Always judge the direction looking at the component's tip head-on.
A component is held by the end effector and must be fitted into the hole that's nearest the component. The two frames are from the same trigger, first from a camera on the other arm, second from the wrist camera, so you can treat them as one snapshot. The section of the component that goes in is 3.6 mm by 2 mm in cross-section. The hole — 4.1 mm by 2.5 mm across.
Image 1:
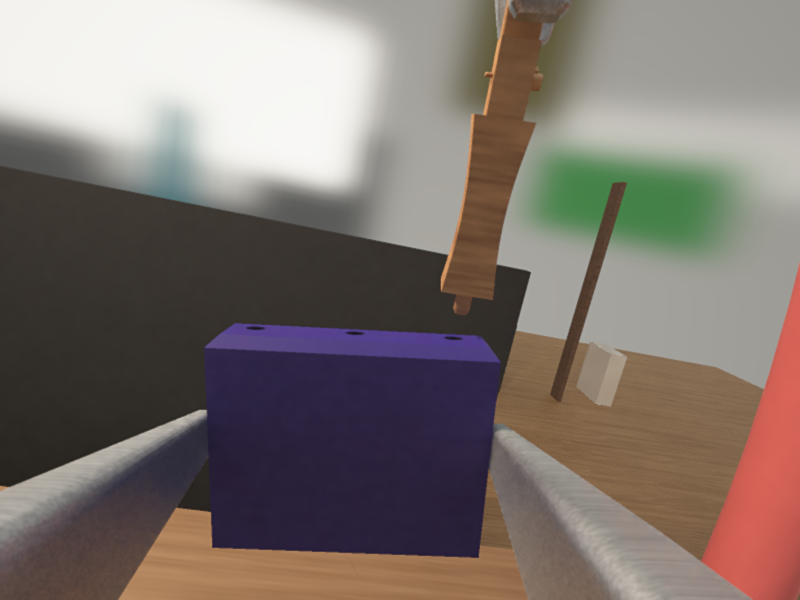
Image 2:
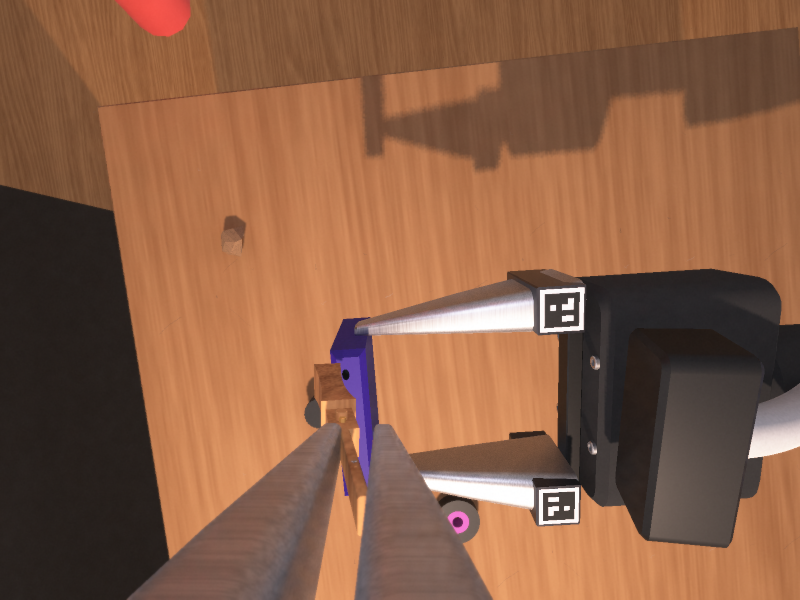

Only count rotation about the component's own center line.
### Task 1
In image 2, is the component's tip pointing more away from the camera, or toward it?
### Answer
away
